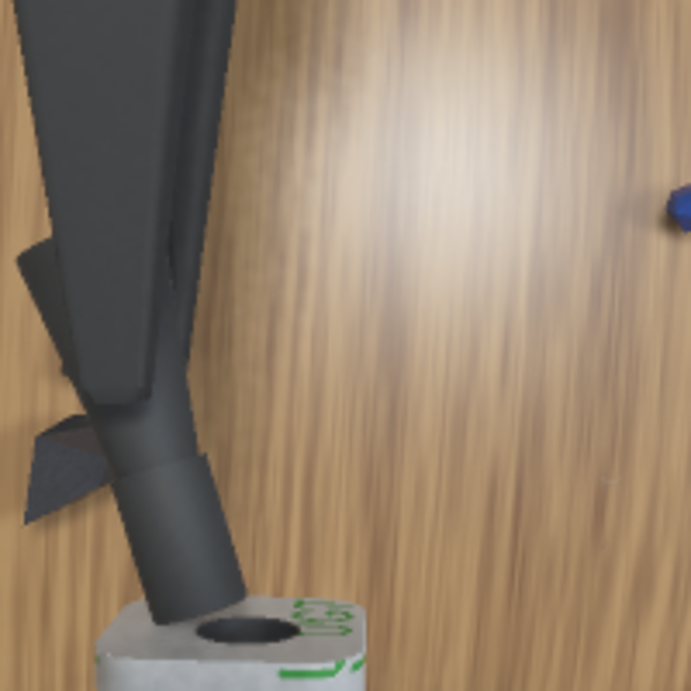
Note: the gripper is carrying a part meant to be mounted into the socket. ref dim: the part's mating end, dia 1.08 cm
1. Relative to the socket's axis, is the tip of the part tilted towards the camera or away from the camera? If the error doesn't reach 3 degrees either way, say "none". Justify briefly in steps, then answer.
If it were straight, the part would be seen about 76° from end-on
It's seen about 84° from end-on
Its rear end leans 84 - 76 = 8° away from the camera, so its tip points towards the camera
Answer: towards

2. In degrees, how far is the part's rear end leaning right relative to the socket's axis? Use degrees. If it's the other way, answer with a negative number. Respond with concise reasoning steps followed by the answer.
Tip at [201, 610]
20 mm back along its center line: [147, 434]
If it were straight, that would be at [198, 427]
The difference has a component of 51.5 px left
At about 9.46 px/mm, that's 51.5 / 9.46 = 5.4 mm
Its rear end leans asin(5.4 / 20) = 16° that way, so its tip points right
Answer: -16

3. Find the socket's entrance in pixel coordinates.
[247, 630]

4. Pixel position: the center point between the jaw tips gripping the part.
[139, 393]

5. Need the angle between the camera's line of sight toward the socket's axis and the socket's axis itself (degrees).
75 degrees

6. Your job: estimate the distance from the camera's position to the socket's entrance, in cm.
13.5 cm

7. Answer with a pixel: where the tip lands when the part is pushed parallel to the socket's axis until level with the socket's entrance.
[201, 628]

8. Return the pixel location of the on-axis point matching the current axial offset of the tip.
[247, 612]
